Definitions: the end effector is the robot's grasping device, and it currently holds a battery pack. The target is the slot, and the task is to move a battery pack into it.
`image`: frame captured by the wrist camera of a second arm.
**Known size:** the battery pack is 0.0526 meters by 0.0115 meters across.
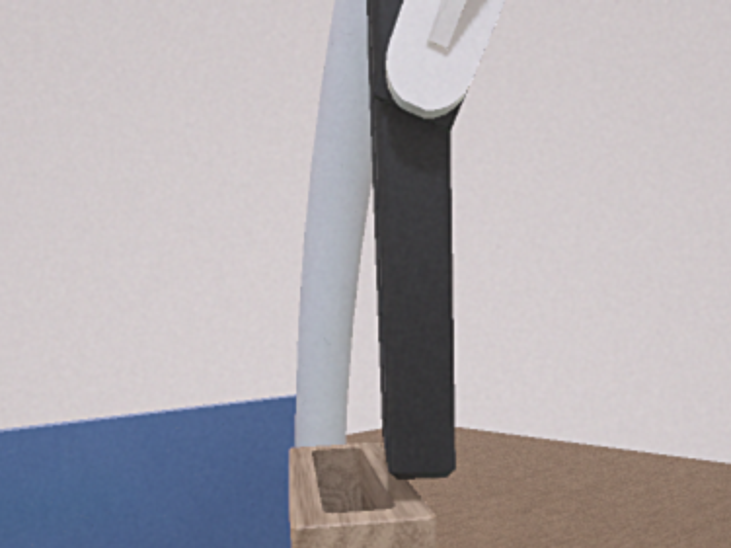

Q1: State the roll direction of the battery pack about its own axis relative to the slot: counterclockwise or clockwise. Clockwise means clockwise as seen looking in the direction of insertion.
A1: clockwise

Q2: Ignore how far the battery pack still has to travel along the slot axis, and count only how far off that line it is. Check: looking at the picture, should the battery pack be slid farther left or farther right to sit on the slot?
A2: Farther left

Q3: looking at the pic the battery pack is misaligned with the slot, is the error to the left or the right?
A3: to the right

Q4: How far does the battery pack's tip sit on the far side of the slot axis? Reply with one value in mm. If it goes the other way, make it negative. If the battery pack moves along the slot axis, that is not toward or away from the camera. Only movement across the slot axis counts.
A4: 2
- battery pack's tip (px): [412, 454]
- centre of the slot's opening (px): [345, 473]
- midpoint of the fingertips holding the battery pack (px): [402, 163]
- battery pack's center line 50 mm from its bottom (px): [404, 201]
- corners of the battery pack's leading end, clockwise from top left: [388, 439], [422, 438], [447, 477], [397, 480]
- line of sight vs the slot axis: 76°
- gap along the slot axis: 3 mm
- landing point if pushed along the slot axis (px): [412, 468]
